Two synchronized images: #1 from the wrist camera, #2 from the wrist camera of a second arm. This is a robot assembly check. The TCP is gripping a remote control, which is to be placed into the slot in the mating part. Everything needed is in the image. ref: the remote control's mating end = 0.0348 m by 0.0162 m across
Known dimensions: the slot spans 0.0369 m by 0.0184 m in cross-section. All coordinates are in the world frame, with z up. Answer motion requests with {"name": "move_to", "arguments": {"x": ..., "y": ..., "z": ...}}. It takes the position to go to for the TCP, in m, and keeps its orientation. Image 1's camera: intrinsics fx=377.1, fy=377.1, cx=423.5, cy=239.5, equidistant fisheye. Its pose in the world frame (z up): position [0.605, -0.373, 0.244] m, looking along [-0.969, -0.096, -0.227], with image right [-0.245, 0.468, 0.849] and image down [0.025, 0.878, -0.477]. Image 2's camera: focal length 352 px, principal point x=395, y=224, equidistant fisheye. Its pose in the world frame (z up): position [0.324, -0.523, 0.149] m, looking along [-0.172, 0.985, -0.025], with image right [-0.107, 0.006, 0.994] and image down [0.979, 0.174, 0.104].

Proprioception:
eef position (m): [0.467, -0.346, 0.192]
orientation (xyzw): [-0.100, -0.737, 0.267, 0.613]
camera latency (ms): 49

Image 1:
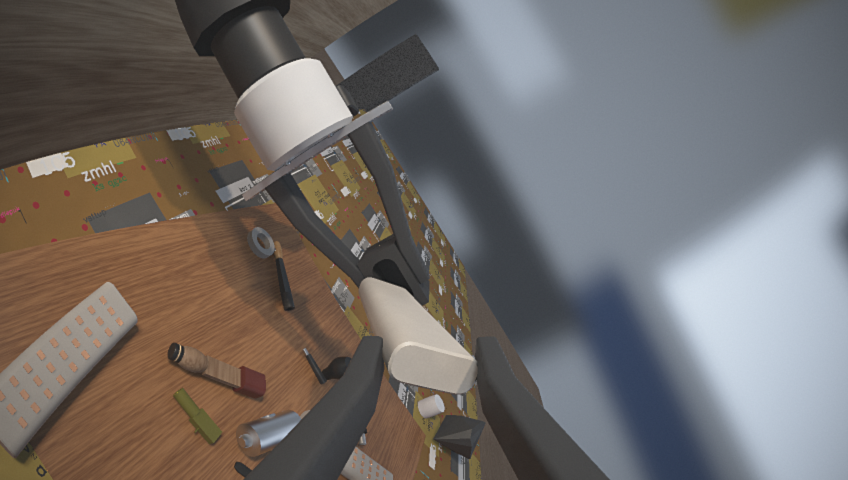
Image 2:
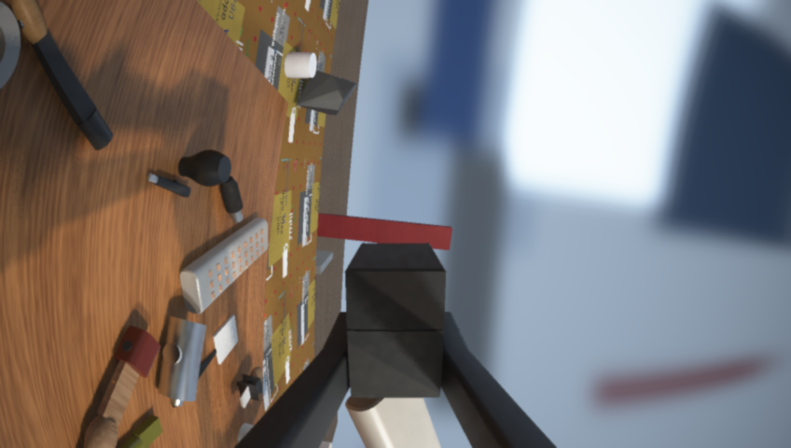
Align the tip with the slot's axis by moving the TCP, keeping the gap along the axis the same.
{"name": "move_to", "arguments": {"x": 0.466, "y": -0.347, "z": 0.199}}

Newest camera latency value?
49 ms
